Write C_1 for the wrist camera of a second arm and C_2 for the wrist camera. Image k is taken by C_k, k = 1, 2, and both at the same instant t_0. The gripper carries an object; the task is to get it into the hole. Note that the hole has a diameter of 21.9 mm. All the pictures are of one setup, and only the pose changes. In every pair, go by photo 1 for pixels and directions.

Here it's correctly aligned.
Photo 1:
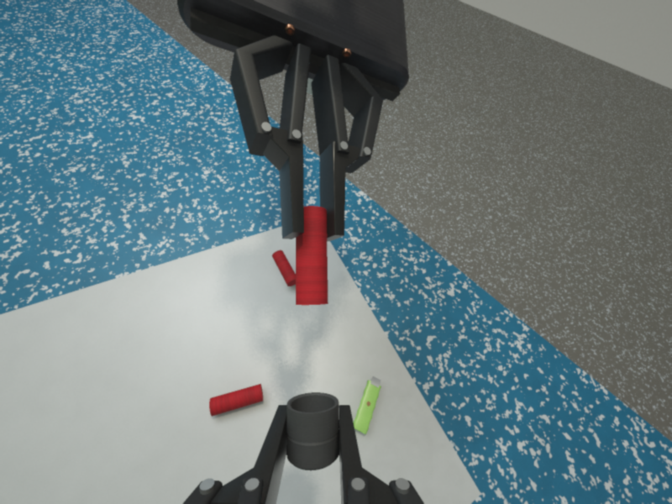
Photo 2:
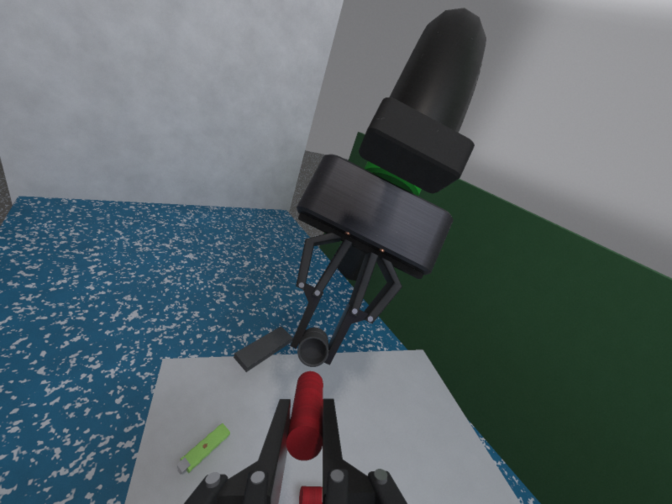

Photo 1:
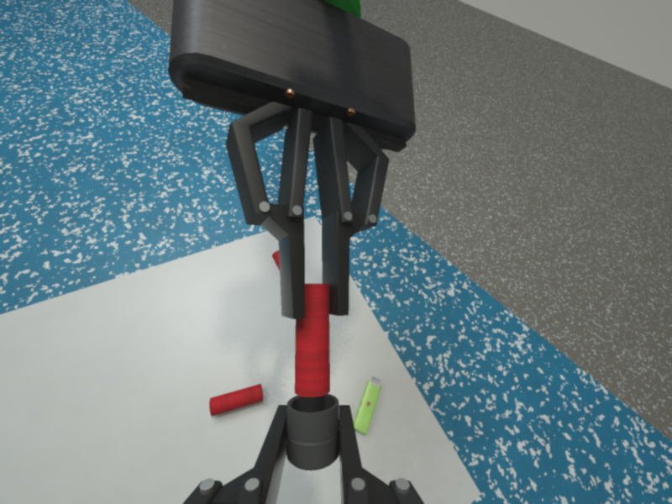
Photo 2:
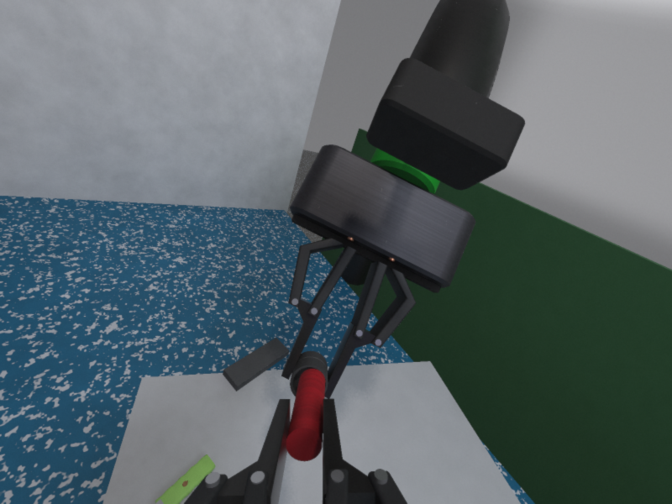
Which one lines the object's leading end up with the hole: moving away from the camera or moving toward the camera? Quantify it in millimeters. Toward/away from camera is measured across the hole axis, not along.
6 mm away
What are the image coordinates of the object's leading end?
(312, 391)
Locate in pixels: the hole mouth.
(312, 402)

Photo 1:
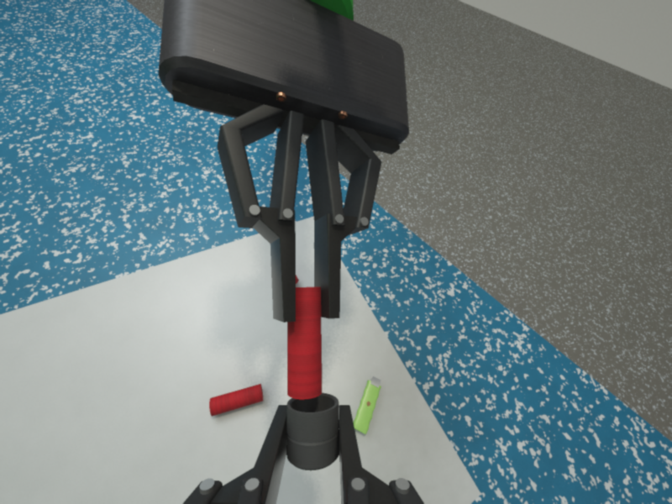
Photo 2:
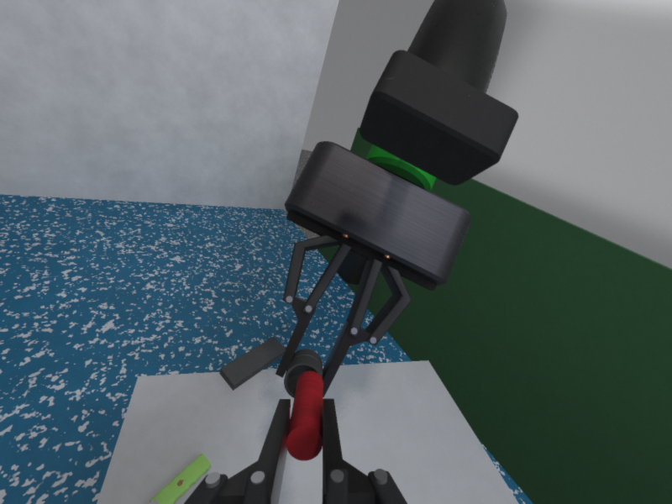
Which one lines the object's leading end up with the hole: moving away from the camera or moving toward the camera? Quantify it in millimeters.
4 mm away
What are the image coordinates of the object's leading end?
(304, 392)
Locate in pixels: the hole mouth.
(312, 402)

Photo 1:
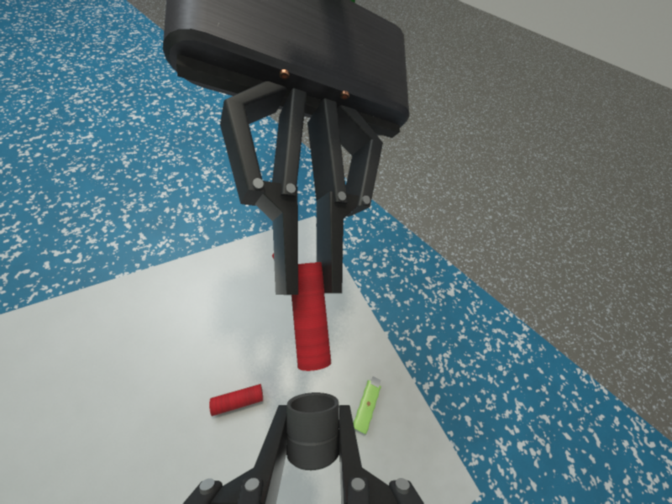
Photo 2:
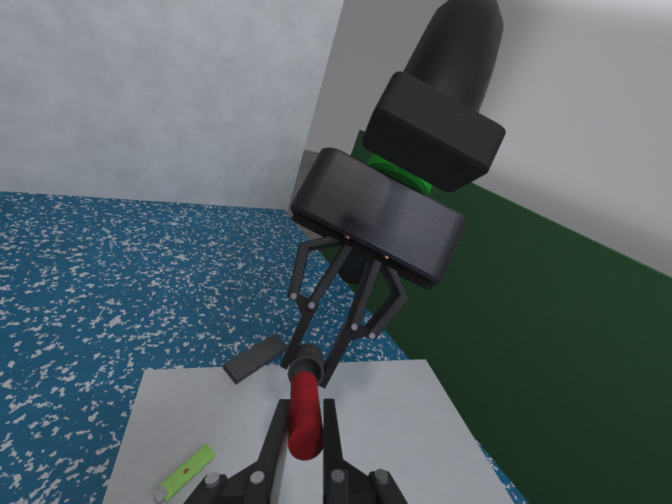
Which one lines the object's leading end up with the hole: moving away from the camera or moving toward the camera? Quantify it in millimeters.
2 mm away
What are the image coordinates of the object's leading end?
(314, 364)
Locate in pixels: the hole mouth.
(312, 402)

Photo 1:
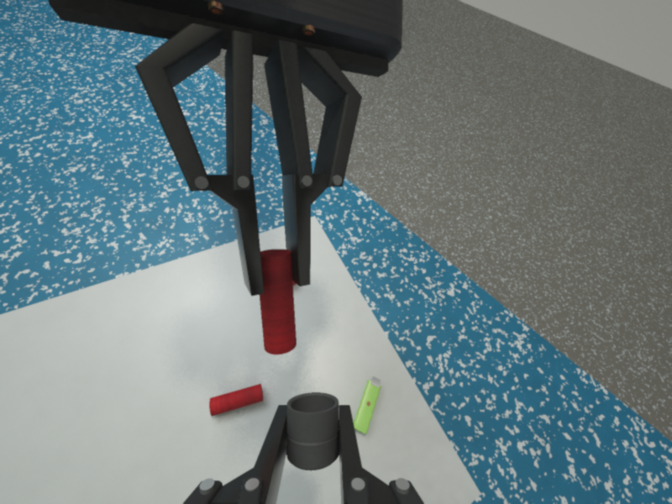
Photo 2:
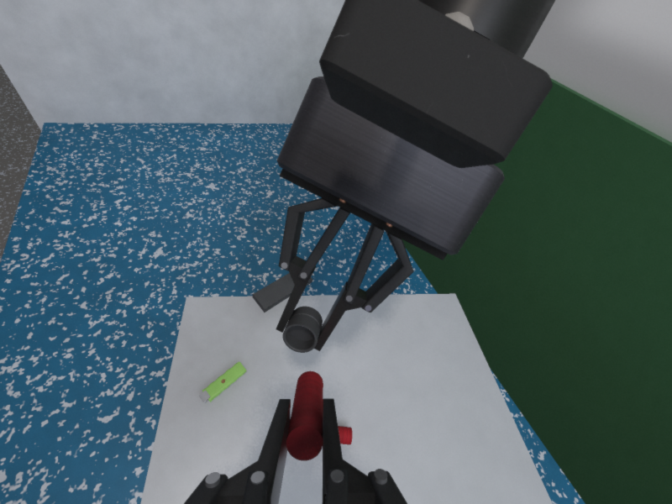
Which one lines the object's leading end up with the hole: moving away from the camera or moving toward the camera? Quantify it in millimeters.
8 mm toward
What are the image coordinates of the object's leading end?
(280, 345)
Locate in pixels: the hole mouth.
(312, 402)

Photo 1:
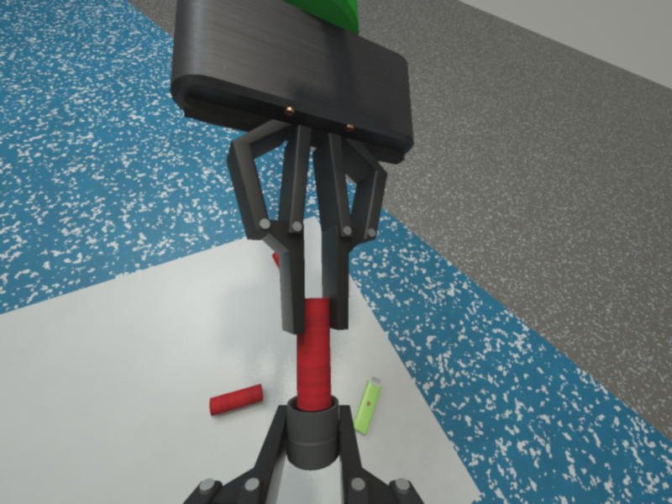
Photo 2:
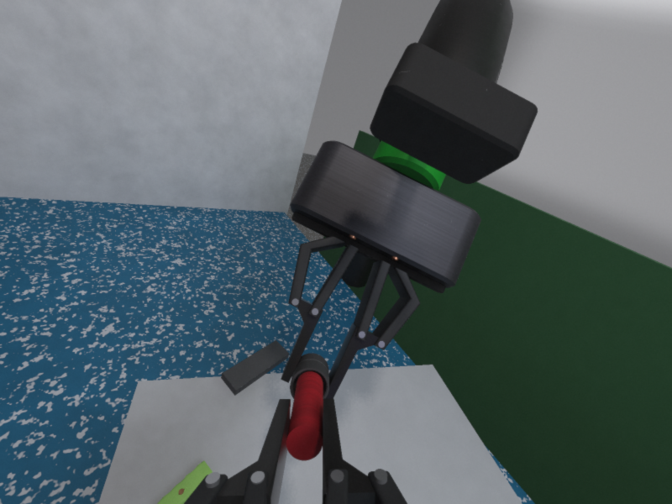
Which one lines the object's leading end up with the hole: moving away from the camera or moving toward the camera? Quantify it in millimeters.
2 mm away
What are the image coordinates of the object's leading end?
(314, 403)
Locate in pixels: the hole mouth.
(312, 402)
